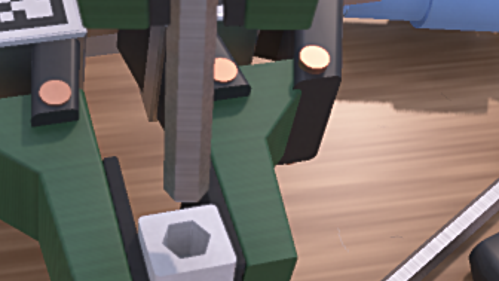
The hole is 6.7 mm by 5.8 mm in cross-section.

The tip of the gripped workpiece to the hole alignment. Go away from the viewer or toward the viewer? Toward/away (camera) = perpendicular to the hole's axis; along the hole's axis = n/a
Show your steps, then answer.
Tip at (185, 191), hole at (186, 239)
Gap along the axis ≈ 6.8 mm
Pushed straight in, it lands at (182, 226)
Its miss has a component of 12.2 px away from the viewer
Scale that way ≈ 6.01 px/mm
Offset = 12.2 / 6.01 = 2.0 mm
Final answer: toward

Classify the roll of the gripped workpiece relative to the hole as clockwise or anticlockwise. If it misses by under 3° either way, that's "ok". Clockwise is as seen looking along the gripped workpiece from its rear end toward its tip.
clockwise

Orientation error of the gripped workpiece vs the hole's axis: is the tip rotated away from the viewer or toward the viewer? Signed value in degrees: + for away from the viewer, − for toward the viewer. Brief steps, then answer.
Tip at (185, 191)
20 mm back along its center line: (190, 56)
If it were straight, that would be at (197, 72)
The difference has a component of 17.0 px away from the viewer
At about 5.58 px/mm, that's 17.0 / 5.58 = 3.0 mm
Its rear end leans asin(3.0 / 20) = 9° that way, so its tip points toward the viewer
Final answer: -9

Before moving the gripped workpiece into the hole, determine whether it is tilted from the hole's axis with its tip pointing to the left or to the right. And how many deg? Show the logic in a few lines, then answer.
Tip at (185, 191)
20 mm back along its center line: (190, 56)
If it were straight, that would be at (197, 72)
The difference has a component of 8.3 px to the left
At about 8.56 px/mm, that's 8.3 / 8.56 = 1.0 mm
Its rear end leans asin(1.0 / 20) = 3° that way, so its tip points to the right
Final answer: right, 3°

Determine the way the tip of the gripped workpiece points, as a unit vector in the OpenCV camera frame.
[-0.03, 0.88, 0.47]

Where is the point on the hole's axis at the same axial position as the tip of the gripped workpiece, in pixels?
(190, 203)
